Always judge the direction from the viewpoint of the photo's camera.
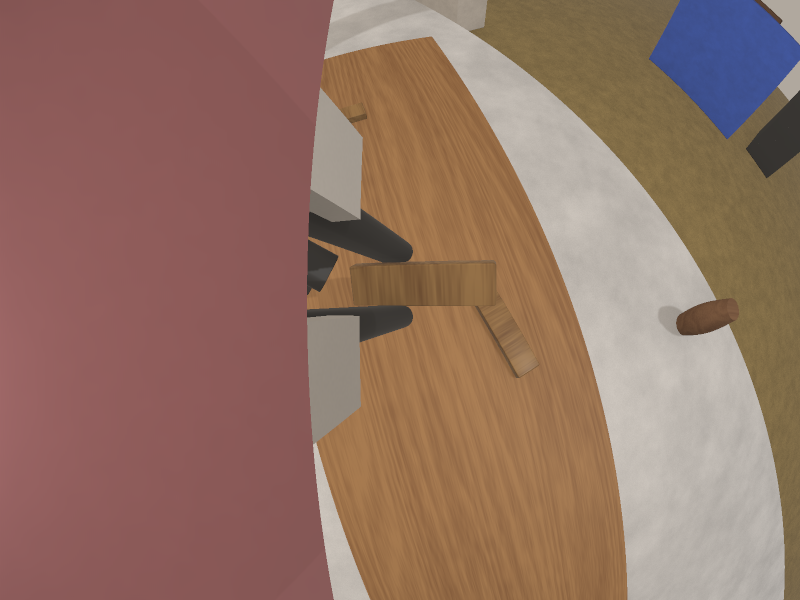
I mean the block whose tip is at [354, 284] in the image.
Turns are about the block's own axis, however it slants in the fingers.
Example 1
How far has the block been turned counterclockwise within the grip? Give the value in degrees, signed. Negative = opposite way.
17
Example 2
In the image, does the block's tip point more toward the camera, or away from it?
away
